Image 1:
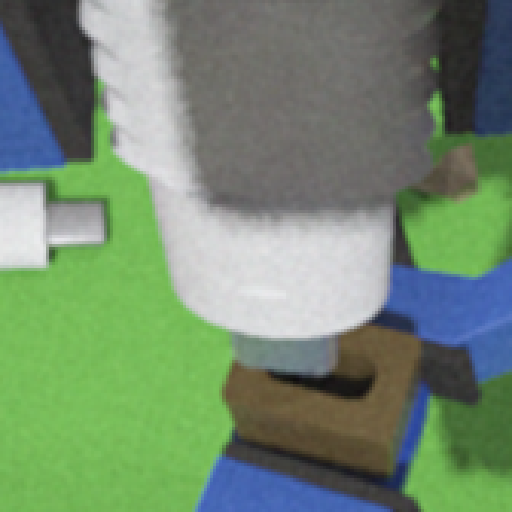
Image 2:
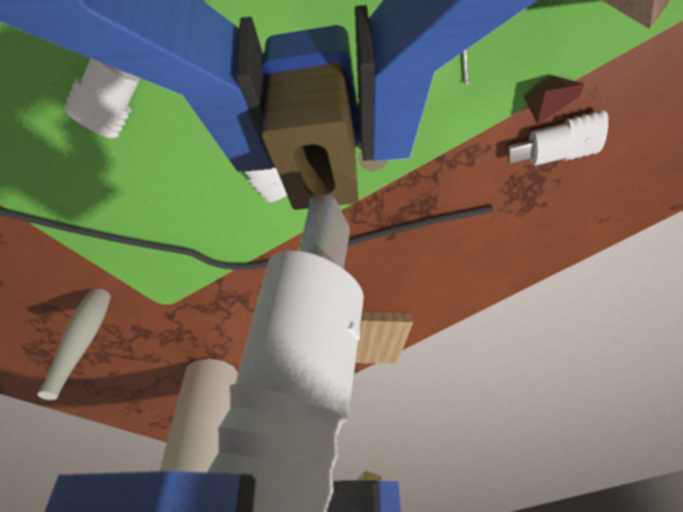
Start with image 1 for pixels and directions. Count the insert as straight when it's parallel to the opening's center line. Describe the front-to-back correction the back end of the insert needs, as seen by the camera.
Leaning toward the camera
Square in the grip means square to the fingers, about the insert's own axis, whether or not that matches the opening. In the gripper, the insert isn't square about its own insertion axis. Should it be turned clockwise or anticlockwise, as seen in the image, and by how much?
anticlockwise, 10.0°
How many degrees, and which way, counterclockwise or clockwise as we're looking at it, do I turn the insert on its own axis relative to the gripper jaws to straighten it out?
10.0 degrees counterclockwise
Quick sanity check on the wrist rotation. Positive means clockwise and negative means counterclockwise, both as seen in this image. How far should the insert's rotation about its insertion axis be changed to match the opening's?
9.4°
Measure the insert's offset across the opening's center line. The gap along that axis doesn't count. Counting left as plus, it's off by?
3.9 mm
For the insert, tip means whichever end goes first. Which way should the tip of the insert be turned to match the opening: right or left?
Right
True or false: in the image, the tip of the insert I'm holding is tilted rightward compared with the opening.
False
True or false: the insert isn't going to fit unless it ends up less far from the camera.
False
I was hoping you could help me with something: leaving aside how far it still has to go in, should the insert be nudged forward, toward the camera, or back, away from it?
back
